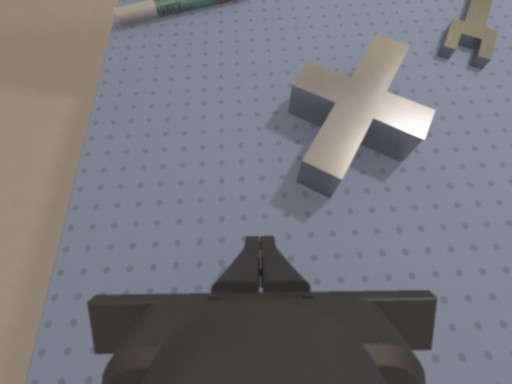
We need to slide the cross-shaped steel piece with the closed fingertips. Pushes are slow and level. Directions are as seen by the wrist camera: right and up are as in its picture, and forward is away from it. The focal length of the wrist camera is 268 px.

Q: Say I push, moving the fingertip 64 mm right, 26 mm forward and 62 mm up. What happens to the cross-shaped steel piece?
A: It slides, and turns counterclockwise by about 10° (seen from above).
